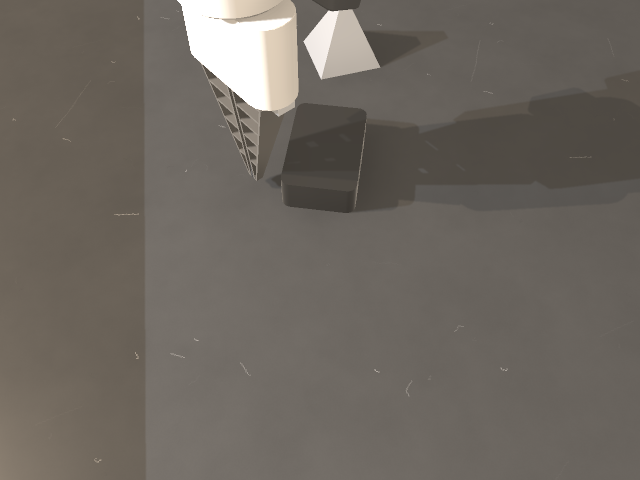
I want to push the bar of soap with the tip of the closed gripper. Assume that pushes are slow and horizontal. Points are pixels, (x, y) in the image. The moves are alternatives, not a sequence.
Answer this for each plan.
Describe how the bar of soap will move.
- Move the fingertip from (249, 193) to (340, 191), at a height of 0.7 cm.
It slides, and turns counterclockwise by about 40° (seen from above).
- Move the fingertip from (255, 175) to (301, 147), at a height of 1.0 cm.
It slides, and turns clockwise by about 15° (seen from above).
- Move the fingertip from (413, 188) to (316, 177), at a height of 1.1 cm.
It slides, and turns clockwise by about 35° (seen from above).
